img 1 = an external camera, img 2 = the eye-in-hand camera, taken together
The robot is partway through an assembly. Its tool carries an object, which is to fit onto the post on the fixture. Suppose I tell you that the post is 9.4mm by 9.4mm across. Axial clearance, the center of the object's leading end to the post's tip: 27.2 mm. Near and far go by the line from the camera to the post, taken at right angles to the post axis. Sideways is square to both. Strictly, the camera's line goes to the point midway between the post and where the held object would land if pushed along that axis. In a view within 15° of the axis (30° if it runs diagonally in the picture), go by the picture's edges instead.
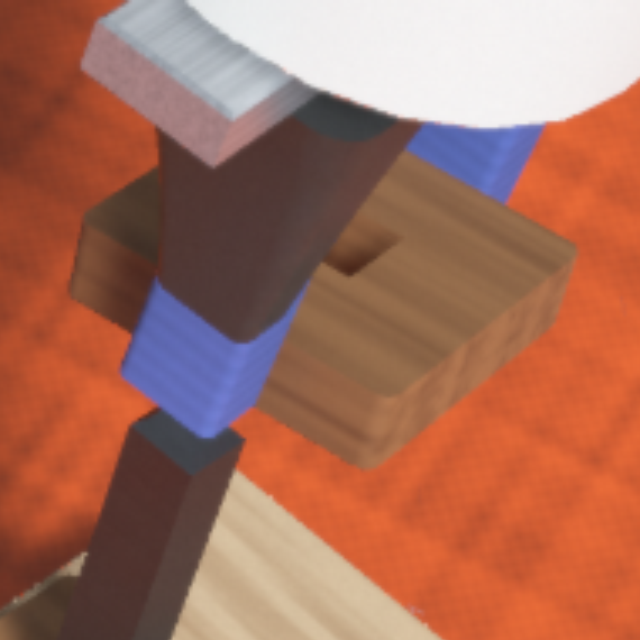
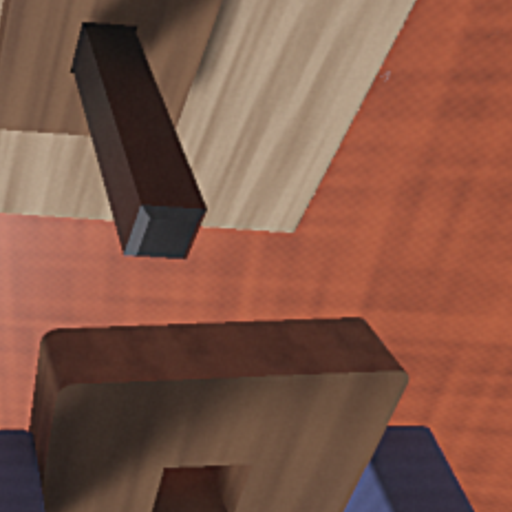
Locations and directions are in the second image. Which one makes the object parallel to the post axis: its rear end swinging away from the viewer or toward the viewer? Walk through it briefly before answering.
If it were straight, the object would be seen about 55° from end-on
It's seen about 51° from end-on
Its rear end leans 55 - 51 = 4° toward the viewer, so its leading end points away from the viewer
Final answer: Away
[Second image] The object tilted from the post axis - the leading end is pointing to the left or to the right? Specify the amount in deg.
6° left
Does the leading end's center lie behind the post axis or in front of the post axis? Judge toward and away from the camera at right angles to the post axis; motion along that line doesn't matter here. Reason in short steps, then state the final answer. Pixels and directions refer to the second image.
The second image: leading end at (174, 436), post at (166, 239)
The first image: leading end at (314, 308), post at (191, 423)
Let g be the gap along the axis, d the offset away from the second image's camera, and s the offset to the right in the second image
s ≈ -6.4 mm
In the second image it looks 24.2 mm out along the axis: 0.68 g + 0.73 d + 0.03 s = 24.2
In the first image it looks 8.0 mm across the axis (right is positive): 1.0 d - 0.01 s = 8.0
Solving: g = 27.4 mm, d = 7.9 mm
Final answer: Behind
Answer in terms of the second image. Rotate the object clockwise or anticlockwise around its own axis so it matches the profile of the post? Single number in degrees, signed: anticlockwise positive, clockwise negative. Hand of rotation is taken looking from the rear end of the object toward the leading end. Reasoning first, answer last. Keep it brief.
Across its leading end, its midline runs from (26, 443) to (320, 430)
Matched to the post, that would run from (27, 434) to (316, 438)
So it's rolled about 5° anticlockwise
Final answer: -5
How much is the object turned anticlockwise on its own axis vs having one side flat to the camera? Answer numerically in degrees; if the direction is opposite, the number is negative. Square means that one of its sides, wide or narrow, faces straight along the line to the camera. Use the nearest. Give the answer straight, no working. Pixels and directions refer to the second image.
-26
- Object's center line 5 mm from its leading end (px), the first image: (325, 268)
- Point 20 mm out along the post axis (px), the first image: (237, 293)
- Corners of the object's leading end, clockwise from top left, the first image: (59, 293), (267, 155), (560, 321), (367, 477)
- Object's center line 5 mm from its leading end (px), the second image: (187, 467)
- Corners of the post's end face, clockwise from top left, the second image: (149, 218), (197, 221), (182, 258), (136, 255)
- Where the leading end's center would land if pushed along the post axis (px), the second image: (133, 289)
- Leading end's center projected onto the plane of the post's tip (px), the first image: (246, 486)
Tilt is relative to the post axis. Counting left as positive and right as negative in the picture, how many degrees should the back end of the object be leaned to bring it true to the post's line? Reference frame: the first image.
-5°
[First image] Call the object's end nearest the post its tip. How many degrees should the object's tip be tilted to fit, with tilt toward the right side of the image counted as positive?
-5°
